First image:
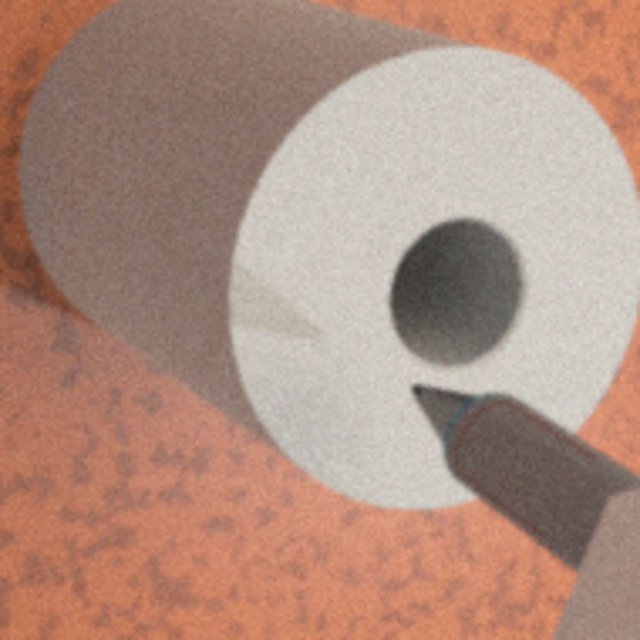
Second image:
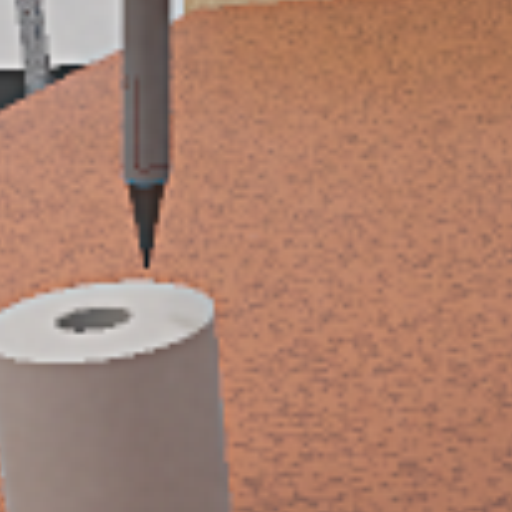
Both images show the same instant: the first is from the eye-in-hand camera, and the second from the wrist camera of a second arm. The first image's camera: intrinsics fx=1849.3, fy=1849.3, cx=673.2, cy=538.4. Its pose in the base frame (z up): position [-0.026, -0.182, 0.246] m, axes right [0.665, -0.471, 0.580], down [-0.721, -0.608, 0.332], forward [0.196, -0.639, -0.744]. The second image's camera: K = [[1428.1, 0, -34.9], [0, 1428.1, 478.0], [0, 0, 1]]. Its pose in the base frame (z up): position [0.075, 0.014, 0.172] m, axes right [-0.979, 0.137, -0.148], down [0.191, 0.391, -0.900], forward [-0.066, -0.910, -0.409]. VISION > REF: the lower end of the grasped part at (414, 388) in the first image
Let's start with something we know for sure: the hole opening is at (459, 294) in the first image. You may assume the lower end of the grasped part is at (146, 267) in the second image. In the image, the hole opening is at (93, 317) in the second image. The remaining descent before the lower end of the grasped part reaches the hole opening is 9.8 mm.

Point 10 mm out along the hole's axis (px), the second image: (88, 274)
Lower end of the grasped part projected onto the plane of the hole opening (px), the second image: (150, 309)
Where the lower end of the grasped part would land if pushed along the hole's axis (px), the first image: (372, 364)
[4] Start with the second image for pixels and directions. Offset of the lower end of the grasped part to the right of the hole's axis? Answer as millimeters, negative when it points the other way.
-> +12.7
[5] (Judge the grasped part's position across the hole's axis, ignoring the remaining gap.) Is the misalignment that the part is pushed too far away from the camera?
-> Yes
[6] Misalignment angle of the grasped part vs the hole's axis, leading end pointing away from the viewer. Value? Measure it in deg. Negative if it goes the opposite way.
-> +5
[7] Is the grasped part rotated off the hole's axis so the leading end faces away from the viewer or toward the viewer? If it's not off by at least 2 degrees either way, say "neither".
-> Away
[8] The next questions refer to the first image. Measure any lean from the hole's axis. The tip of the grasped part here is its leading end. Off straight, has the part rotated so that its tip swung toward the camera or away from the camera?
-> Away from the camera
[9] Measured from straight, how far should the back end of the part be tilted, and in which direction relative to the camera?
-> 7°, away from the camera
